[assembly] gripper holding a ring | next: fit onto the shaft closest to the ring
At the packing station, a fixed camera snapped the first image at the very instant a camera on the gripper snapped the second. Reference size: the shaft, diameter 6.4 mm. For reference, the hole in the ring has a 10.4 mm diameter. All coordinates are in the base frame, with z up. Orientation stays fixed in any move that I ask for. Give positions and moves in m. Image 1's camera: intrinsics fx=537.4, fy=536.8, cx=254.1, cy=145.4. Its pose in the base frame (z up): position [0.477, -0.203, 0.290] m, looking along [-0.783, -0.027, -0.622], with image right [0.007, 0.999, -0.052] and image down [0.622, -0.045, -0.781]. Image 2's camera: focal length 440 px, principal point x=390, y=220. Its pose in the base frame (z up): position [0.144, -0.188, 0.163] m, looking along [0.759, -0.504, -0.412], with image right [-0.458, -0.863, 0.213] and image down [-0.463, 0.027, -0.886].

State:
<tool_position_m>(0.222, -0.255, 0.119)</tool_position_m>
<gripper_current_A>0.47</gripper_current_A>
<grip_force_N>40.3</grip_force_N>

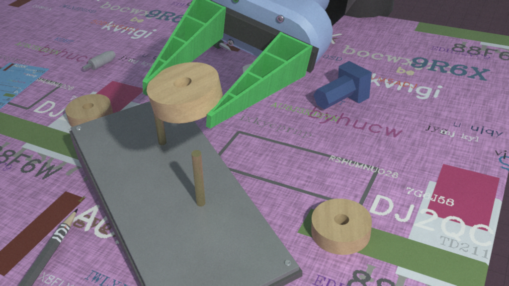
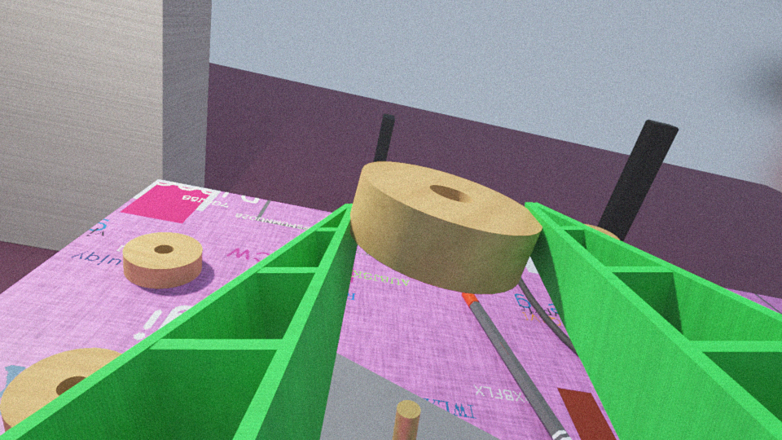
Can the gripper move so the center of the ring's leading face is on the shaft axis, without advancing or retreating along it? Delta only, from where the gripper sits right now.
(-0.003, 0.002, 0.000)
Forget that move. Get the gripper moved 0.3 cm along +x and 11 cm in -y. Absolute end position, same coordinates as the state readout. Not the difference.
(0.225, -0.365, 0.119)
